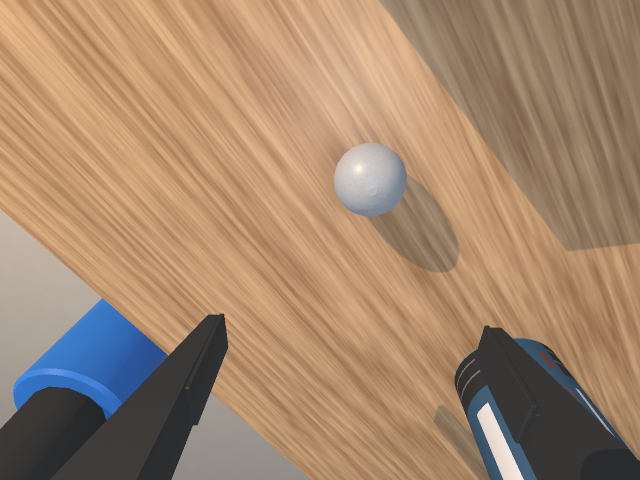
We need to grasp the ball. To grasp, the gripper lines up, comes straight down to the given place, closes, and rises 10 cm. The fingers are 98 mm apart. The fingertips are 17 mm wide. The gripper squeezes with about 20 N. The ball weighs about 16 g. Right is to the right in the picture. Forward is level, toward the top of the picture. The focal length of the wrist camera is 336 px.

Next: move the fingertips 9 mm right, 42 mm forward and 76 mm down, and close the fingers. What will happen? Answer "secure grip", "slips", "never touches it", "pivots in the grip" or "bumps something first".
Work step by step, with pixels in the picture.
Open fingertips: (275, 173) and (458, 179)
Their height above the table: 12 mm
Way in: clear.
The fingers overlap it by 25 mm from their tips.
Width at the pads: 36 mm
Once gripped, the pads press on it head-on.
Weight: about 16 g
Center of mass: (369, 180), 1 mm horizontally from the middle of where it's gripped
The pads can hold that.
Answer: secure grip
